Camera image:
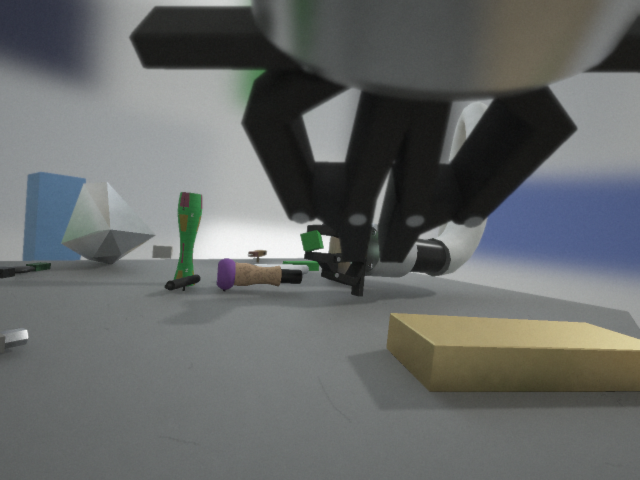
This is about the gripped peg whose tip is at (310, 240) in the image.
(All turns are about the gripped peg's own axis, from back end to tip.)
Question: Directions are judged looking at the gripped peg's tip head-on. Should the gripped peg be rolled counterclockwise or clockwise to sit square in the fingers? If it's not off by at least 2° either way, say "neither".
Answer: clockwise
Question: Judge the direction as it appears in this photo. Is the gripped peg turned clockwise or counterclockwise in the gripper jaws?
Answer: counterclockwise
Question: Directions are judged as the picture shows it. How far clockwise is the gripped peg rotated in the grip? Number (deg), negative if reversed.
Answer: -18
